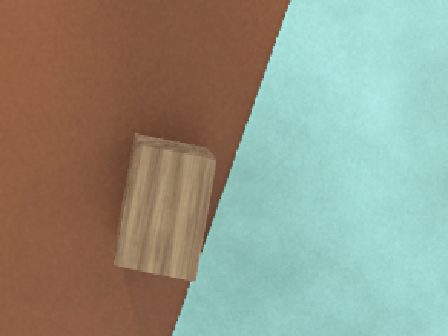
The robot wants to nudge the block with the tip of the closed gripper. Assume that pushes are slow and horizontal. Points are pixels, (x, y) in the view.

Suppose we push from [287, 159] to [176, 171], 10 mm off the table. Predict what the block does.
It slides, and turns counterclockwise by about 65° (seen from above).
